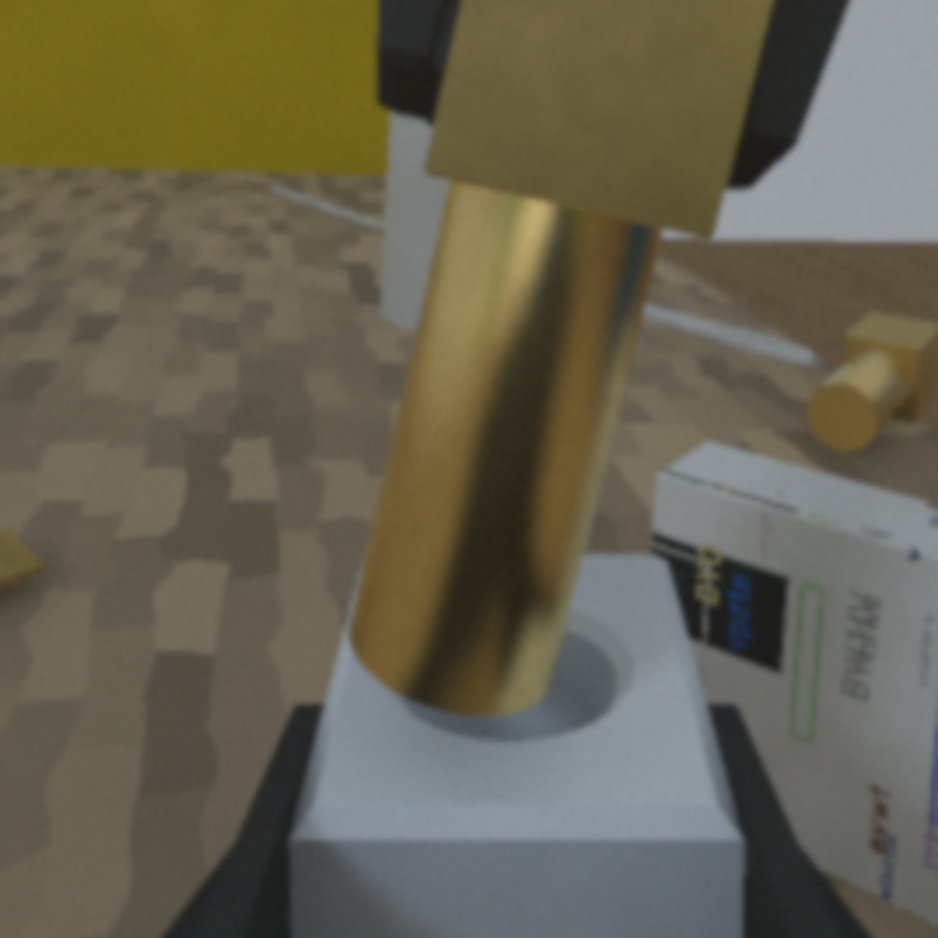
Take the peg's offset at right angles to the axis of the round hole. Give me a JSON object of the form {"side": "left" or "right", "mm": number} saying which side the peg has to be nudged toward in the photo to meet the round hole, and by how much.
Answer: {"side": "right", "mm": 6.6}

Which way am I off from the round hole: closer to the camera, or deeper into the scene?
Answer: Closer to the camera.

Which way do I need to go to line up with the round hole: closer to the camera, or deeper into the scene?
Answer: Deeper into the scene.

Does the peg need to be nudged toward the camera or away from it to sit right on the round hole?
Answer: Away from it

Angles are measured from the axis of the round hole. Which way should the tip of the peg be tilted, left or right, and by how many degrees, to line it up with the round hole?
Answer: Right, 13 degrees

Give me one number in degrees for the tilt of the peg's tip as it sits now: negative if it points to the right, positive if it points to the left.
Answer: +13°

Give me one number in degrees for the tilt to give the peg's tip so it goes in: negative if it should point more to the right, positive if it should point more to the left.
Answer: -13°
